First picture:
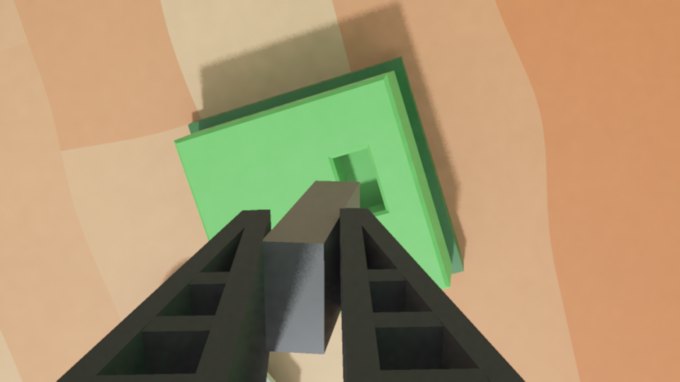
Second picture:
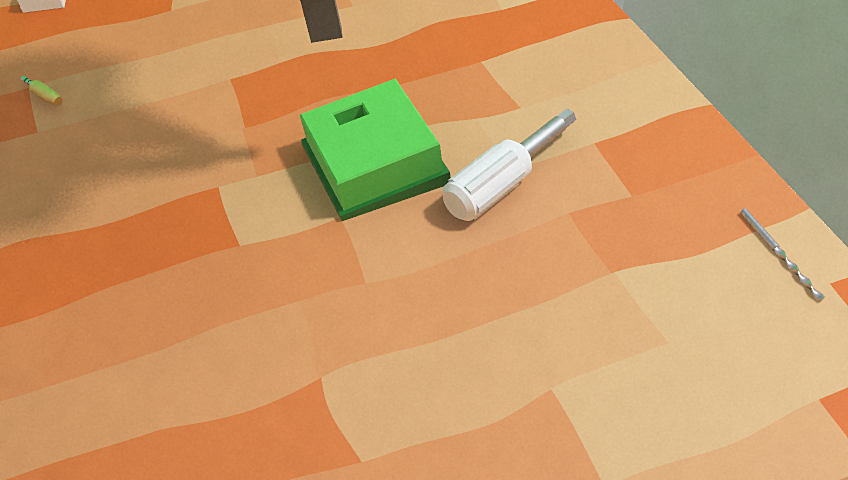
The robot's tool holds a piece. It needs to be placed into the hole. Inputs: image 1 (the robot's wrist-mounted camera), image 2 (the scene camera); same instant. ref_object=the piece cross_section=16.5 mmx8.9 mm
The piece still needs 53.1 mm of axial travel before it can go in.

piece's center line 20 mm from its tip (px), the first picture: (321, 249)
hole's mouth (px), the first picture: (358, 184)
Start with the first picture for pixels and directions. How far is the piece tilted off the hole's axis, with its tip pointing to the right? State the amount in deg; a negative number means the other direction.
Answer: -2
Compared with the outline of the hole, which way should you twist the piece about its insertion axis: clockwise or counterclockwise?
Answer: Twist it counterclockwise.
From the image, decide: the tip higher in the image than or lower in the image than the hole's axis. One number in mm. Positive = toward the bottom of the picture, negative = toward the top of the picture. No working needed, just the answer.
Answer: -3.2
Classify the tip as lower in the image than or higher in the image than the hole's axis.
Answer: higher
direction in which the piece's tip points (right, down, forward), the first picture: [0.14, -0.20, 0.97]
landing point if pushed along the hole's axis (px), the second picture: (344, 110)
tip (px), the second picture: (326, 35)
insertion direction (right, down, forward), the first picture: [0.16, -0.20, 0.97]
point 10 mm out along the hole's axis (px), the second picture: (347, 100)
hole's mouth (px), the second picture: (350, 113)
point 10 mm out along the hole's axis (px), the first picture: (353, 192)
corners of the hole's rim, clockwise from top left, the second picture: (333, 114), (361, 103), (367, 113), (339, 124)
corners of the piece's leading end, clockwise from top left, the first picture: (315, 180), (359, 181), (359, 262), (315, 260)
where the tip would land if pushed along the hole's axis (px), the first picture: (370, 173)
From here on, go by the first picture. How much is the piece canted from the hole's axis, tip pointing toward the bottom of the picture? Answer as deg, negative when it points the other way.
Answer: 0
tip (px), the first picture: (337, 221)
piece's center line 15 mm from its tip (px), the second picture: (320, 10)
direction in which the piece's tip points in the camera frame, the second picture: [0.11, 0.64, 0.76]
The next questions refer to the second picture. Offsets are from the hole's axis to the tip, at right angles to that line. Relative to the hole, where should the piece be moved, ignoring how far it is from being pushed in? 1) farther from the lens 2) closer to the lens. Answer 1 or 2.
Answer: 2
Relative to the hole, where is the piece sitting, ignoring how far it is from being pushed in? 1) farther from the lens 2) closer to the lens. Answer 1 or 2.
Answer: 1
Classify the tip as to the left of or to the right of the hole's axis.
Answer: left
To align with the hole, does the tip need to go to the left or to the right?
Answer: right
